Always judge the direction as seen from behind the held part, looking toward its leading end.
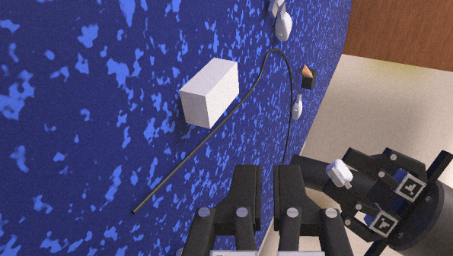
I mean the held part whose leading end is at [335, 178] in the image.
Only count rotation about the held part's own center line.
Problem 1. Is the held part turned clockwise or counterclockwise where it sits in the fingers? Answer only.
Counterclockwise
